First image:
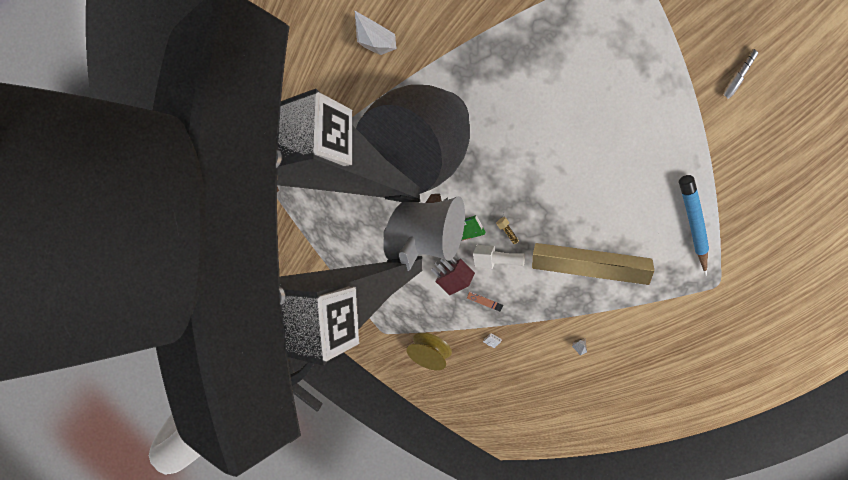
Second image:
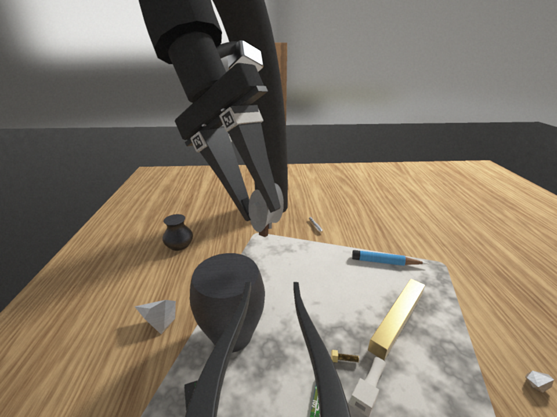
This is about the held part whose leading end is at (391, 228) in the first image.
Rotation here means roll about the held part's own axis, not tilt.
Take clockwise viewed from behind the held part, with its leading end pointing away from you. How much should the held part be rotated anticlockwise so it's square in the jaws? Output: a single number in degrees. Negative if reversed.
-31.3
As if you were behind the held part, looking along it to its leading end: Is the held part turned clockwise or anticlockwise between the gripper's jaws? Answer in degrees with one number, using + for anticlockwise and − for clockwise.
+31.3
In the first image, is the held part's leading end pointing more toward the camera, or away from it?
away
